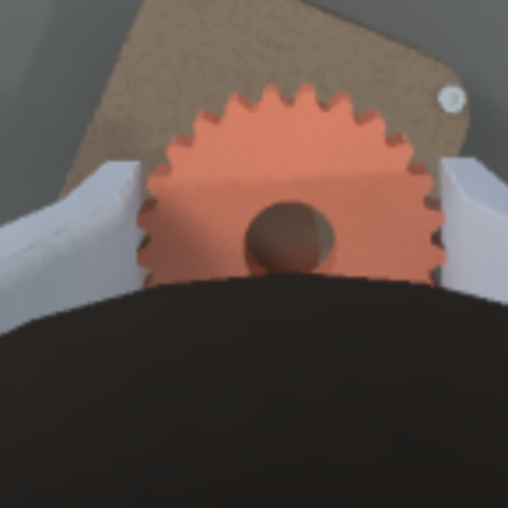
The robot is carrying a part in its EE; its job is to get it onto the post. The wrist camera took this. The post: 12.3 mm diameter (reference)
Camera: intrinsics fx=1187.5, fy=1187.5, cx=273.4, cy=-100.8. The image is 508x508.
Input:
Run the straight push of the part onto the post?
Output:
Not yet. Shift the part 2 mm left and 3 mm down in the image. Then guide it straight on.
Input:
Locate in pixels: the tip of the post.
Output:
(277, 251)
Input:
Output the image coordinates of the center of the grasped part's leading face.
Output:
(290, 232)
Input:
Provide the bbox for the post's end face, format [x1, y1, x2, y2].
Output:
[233, 208, 320, 295]
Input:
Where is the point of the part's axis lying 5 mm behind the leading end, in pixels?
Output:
(290, 242)
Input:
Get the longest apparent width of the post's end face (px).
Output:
87
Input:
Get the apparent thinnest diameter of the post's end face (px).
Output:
86
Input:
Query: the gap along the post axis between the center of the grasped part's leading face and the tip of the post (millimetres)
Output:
1
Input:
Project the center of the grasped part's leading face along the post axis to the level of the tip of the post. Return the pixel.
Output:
(290, 230)
